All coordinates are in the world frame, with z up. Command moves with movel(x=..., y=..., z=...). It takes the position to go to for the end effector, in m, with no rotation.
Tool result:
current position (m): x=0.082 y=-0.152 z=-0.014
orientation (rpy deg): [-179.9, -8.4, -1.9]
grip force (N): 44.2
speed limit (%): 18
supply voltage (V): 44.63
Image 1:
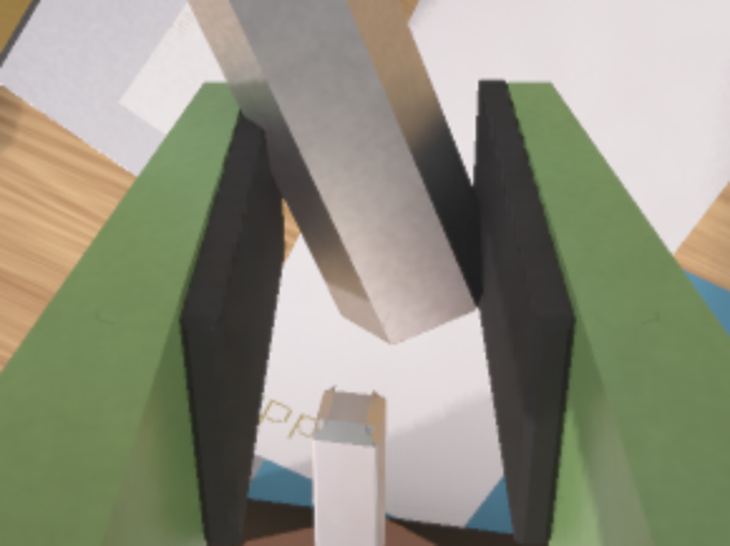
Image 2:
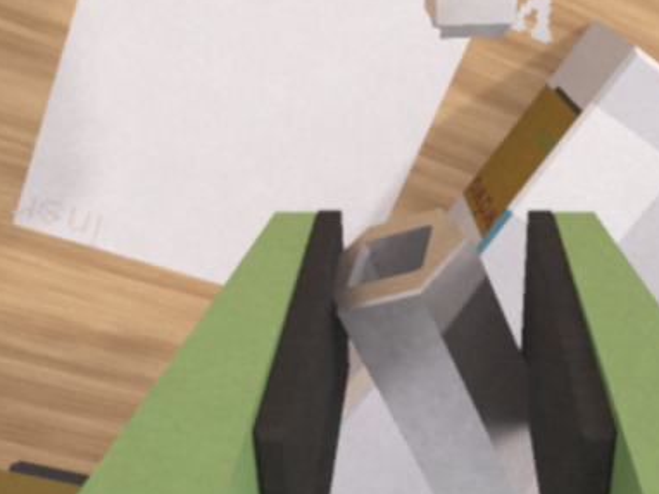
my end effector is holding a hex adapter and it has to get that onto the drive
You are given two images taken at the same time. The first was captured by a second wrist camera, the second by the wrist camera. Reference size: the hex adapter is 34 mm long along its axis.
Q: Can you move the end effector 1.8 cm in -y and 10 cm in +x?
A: movel(x=0.182, y=-0.170, z=-0.014)
